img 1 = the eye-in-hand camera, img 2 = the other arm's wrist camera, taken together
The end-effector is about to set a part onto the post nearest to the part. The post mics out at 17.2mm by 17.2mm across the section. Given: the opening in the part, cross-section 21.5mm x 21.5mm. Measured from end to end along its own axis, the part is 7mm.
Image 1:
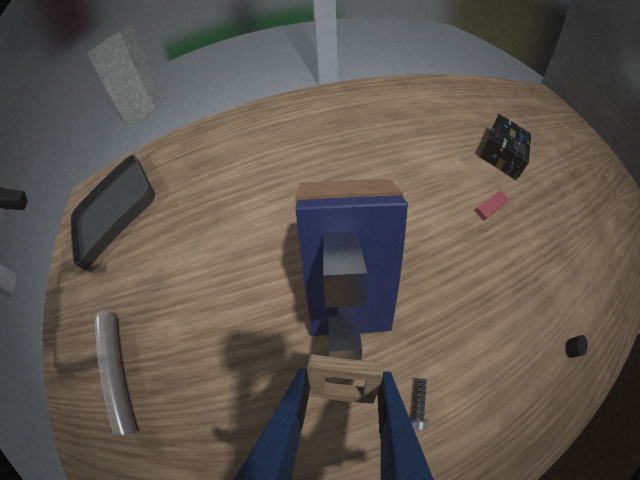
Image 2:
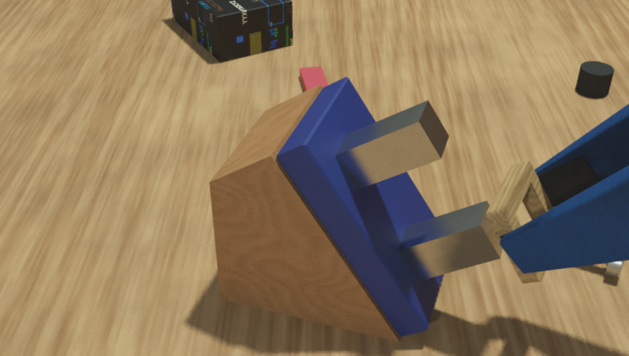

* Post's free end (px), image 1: [345, 359]
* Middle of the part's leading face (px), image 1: [345, 375]
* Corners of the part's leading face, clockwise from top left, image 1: [310, 353], [383, 361], [374, 392], [314, 385]
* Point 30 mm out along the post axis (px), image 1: [349, 409]
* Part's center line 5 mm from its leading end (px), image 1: [343, 383]
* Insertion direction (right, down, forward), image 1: [0.00, -0.44, 0.90]
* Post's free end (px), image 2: [493, 229]
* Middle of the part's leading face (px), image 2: [517, 223]
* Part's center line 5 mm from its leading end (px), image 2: [529, 221]
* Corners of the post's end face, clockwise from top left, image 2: [486, 200], [505, 232], [500, 258], [480, 225]
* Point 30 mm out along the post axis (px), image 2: [565, 207]
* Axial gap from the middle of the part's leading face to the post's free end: 10.3 mm
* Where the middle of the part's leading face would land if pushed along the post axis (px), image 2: [493, 230]
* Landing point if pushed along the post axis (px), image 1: [344, 360]
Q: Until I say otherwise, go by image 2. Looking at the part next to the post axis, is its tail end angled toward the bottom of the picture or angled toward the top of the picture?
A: Down
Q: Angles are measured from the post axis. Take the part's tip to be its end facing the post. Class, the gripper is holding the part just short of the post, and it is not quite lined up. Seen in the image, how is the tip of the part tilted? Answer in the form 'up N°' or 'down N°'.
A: up 6°
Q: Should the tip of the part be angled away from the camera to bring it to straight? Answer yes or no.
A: no
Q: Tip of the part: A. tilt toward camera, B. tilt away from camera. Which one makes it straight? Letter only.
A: A
